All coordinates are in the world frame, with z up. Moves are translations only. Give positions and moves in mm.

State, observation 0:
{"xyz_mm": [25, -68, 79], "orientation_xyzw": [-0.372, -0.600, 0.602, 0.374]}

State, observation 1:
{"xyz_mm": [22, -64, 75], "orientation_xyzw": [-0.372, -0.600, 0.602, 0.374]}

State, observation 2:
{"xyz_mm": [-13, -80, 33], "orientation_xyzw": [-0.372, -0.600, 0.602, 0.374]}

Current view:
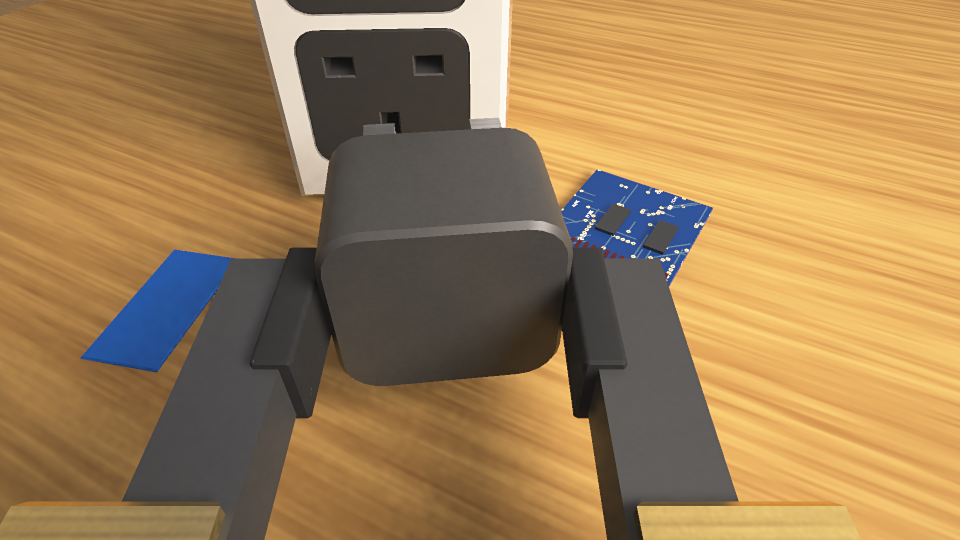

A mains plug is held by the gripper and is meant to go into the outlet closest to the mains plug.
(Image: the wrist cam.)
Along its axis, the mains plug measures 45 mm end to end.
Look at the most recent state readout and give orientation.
[-0.372, -0.600, 0.602, 0.374]

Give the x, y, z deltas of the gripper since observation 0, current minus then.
[-38, -12, -46]
